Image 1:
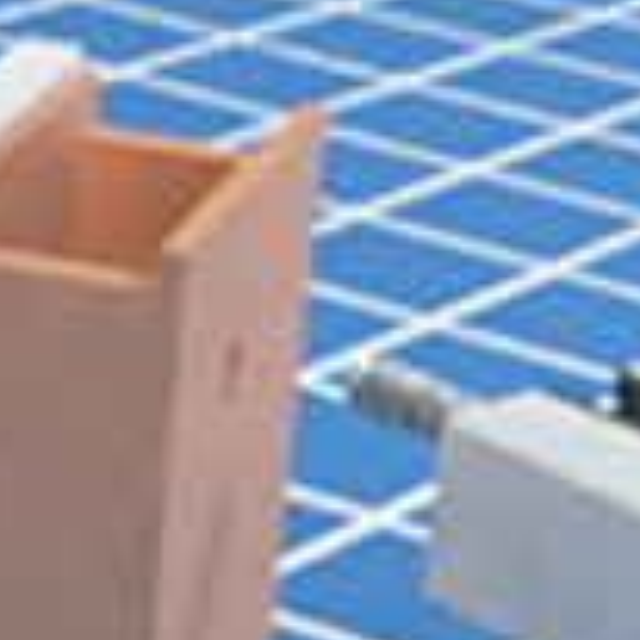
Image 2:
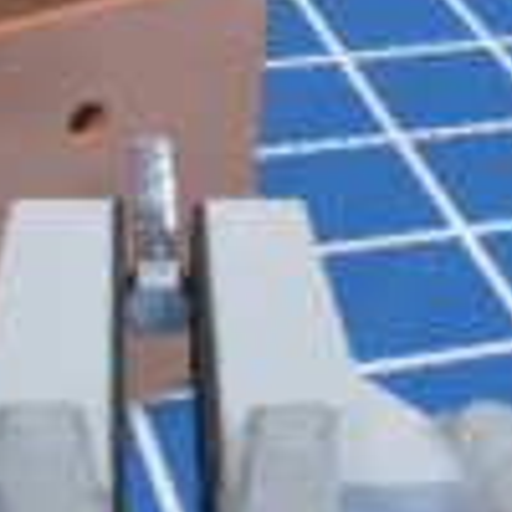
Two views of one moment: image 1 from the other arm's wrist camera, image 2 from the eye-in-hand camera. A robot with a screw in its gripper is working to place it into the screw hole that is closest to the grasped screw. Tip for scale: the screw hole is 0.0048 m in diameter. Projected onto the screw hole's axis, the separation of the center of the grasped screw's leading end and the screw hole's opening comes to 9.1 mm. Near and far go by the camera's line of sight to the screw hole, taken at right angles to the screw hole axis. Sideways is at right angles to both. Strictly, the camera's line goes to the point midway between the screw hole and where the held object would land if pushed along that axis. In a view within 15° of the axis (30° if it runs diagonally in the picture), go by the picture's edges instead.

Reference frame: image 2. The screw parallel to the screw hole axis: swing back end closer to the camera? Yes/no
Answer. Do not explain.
no
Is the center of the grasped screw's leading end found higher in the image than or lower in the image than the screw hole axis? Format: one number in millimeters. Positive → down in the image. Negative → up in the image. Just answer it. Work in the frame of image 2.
-1.9
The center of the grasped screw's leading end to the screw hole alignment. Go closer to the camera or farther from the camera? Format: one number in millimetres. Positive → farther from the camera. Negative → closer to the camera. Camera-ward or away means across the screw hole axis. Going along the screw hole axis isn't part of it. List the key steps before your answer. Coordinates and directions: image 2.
Image 2: tip at [152, 151], screw hole at [87, 121]
Image 1: tip at [363, 382], screw hole at [230, 374]
Let g be the gap along the axis, d the offset away from image 2's camera, and s the offset downward in image 2
s ≈ -1.9 mm
In image 2 it looks 7.1 mm out along the axis: 0.67 g + 0.74 d + 0.01 s = 7.1
In image 1 it looks 9.4 mm out along the axis: 0.98 g + 0.19 d - 0.1 s = 9.4
Solving: g = 9.1 mm, d = 1.3 mm
=> -1.3
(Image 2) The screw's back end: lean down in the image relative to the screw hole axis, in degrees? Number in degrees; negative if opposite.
22
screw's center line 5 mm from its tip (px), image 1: [414, 404]
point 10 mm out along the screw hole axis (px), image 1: [368, 398]
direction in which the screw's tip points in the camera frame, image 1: [-0.68, -0.43, 0.60]
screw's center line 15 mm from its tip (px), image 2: [155, 230]
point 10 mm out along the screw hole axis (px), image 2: [137, 163]
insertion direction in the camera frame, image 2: [-0.52, -0.36, 0.78]
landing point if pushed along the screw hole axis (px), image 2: [106, 114]
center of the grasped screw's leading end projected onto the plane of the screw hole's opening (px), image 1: [239, 361]
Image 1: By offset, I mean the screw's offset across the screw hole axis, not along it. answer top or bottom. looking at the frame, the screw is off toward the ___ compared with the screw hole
top
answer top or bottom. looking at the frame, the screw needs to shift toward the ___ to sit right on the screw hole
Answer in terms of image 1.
bottom
